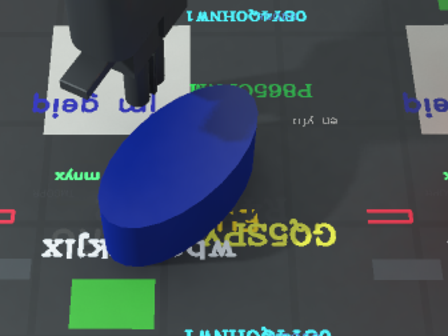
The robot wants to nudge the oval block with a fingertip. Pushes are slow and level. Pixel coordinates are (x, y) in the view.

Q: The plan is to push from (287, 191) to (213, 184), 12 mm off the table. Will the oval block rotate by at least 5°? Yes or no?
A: No
